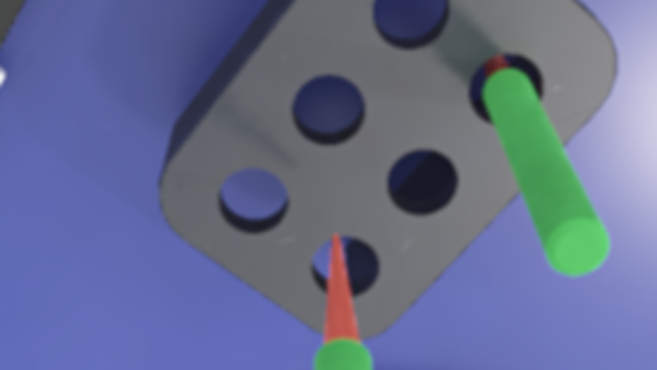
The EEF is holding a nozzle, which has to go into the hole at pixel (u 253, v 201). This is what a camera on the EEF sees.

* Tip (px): (335, 237)
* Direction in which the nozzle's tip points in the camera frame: [0.02, -0.52, 0.85]
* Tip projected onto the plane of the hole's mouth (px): (333, 197)
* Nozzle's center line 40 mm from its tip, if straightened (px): (342, 352)

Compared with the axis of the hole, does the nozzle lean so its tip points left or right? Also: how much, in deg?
0°

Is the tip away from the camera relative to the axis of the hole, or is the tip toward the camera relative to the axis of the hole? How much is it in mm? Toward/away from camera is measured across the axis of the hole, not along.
Toward, 1.1 mm

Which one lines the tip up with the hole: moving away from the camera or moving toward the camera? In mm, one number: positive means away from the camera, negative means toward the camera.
1.1

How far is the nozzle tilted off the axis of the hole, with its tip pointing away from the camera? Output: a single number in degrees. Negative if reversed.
0
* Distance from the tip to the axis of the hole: 15.2 mm
